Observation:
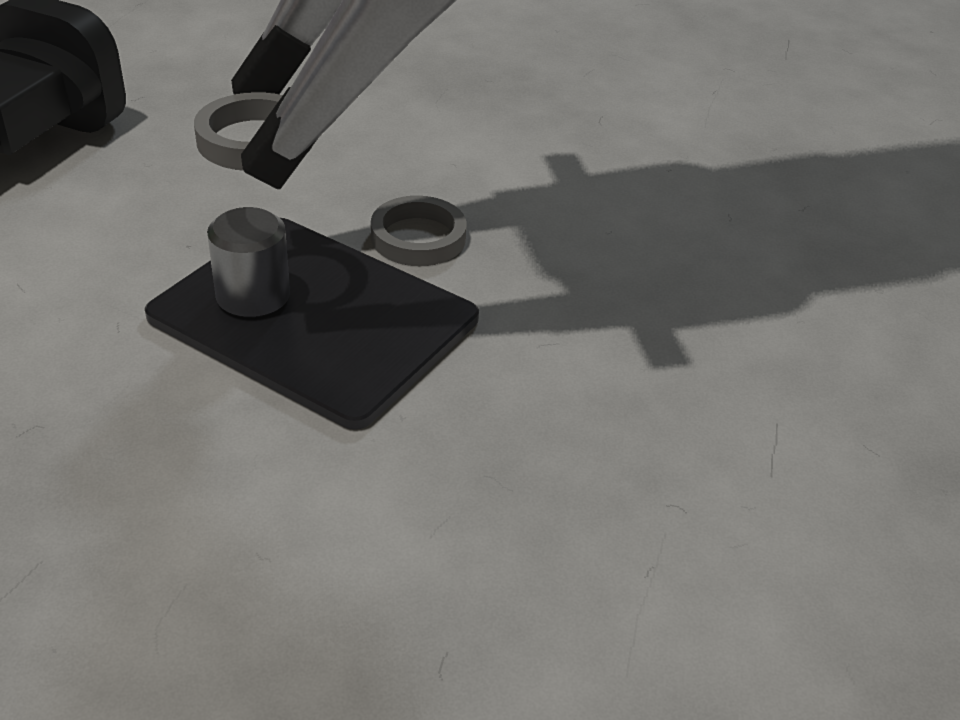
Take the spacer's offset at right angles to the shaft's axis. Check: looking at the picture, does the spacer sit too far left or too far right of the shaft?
Too far right
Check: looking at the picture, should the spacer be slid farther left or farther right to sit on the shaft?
Farther left
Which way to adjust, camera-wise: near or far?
Near.
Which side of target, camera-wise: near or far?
Far.
